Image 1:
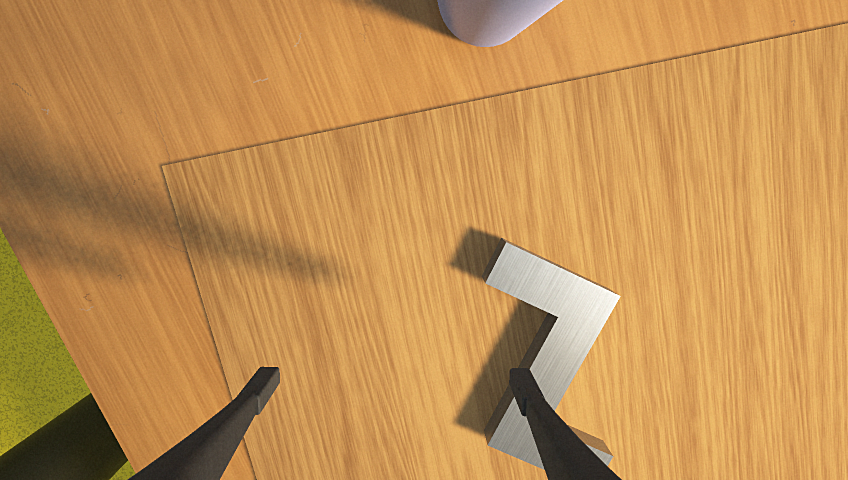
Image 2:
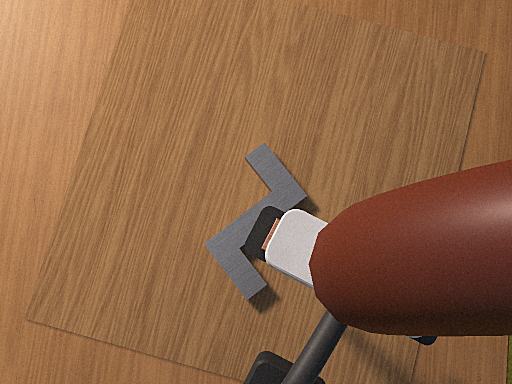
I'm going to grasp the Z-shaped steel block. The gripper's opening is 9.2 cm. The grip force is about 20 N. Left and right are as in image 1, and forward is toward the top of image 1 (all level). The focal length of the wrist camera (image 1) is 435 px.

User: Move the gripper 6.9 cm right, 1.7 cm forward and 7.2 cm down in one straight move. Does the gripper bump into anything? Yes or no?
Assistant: Yes
